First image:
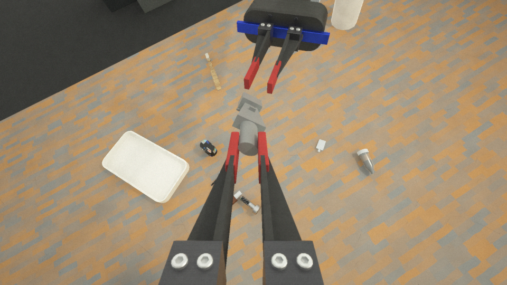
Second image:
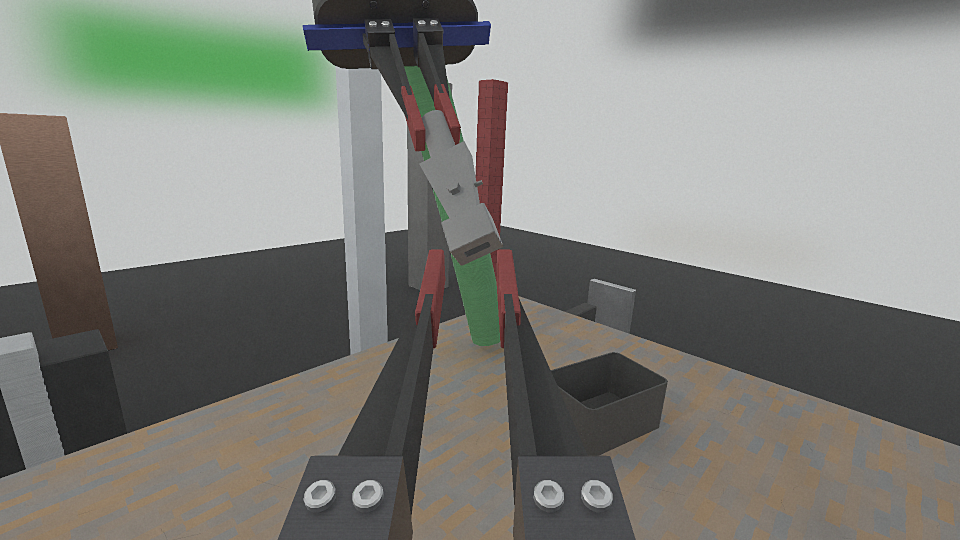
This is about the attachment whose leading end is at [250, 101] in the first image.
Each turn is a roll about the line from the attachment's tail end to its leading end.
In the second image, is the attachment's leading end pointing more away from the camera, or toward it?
Toward

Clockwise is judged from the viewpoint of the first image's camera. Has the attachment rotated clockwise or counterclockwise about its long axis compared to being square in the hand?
Clockwise

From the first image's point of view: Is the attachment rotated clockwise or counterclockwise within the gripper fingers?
Clockwise
